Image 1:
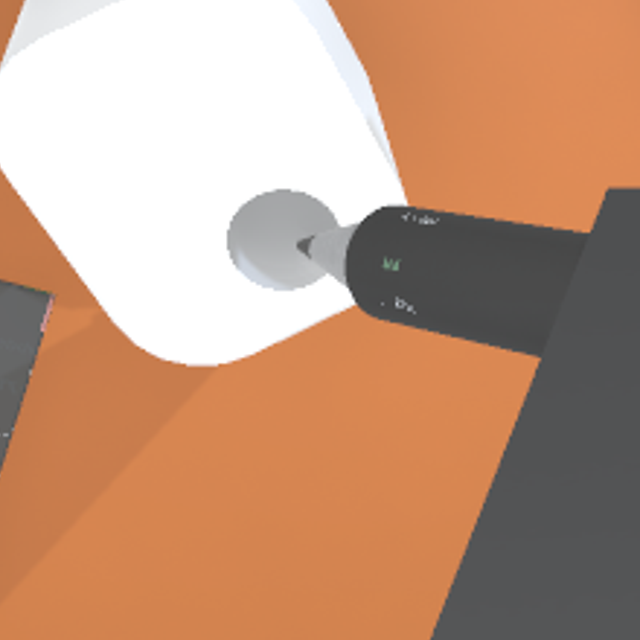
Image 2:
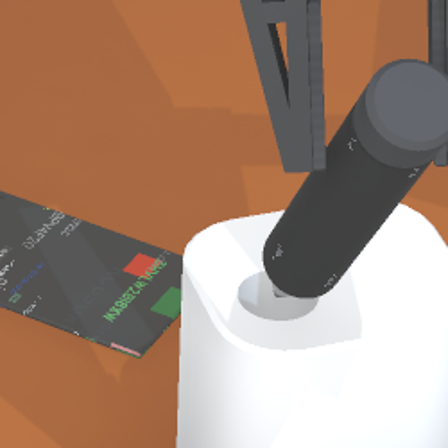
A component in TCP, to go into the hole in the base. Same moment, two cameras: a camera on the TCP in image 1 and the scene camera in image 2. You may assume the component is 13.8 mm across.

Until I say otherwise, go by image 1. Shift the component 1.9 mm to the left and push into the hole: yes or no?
No. Swing the component's back end 32° to the left and 13° further from the camera, pivoting on its leading end. Then make that move, and push it straight in.
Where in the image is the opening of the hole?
(284, 241)
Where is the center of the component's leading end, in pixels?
(301, 245)
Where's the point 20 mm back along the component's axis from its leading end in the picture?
(398, 263)
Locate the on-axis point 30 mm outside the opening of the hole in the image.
(298, 354)
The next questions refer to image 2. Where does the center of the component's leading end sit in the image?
(278, 294)
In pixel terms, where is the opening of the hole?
(278, 295)
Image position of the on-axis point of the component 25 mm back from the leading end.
(311, 247)
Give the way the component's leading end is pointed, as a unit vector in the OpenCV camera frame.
[-0.22, 0.28, 0.93]
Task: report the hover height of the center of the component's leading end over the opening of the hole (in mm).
1.7
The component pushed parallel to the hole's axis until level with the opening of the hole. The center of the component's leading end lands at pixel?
(277, 302)
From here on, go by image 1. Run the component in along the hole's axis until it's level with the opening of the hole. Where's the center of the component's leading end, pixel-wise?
(300, 239)
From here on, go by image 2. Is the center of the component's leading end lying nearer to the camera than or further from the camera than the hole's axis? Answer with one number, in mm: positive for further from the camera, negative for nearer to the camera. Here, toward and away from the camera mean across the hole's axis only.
-1.9
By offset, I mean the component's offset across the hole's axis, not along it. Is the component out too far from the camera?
No
